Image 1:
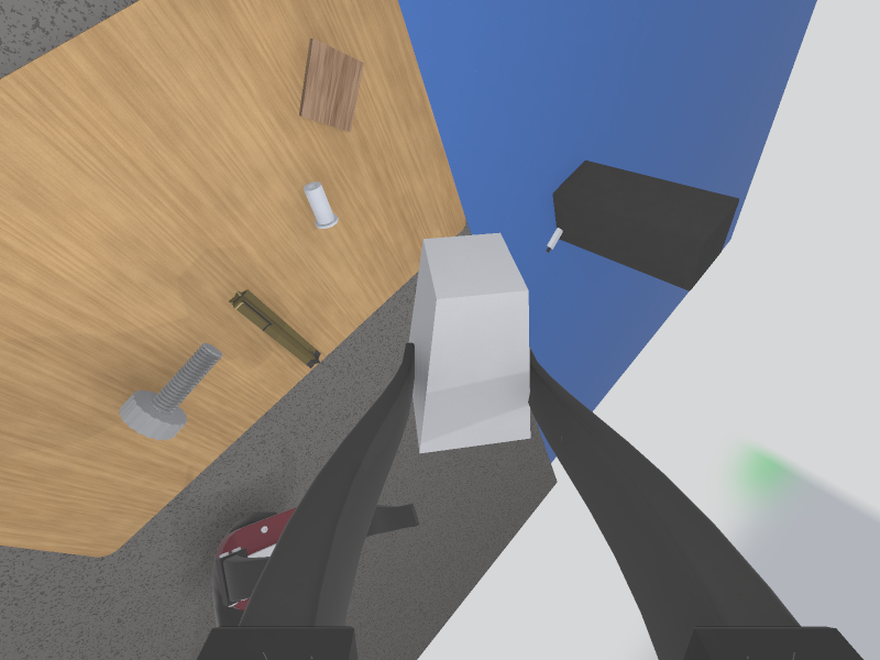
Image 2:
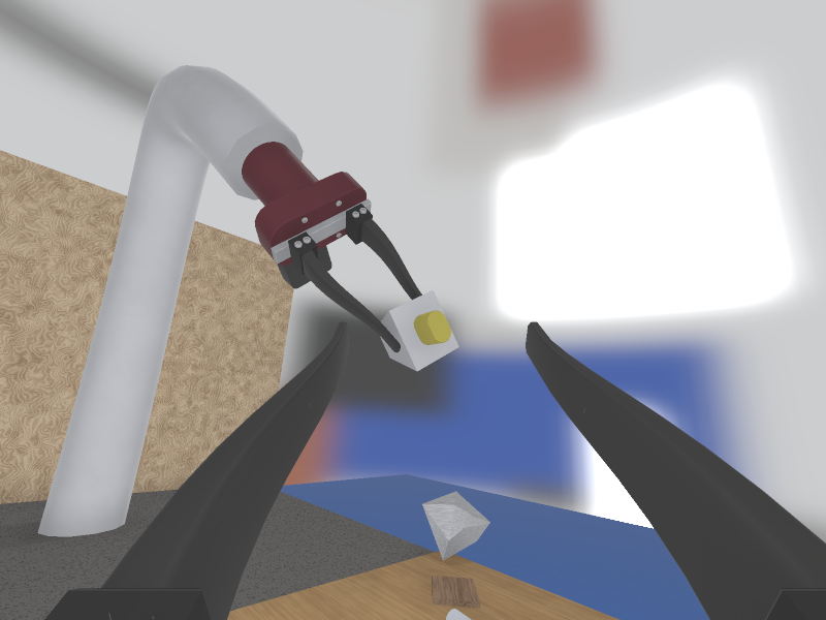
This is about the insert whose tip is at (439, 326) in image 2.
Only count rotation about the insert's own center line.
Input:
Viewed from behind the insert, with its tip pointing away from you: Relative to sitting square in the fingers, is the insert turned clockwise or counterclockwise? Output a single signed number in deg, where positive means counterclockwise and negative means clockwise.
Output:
8
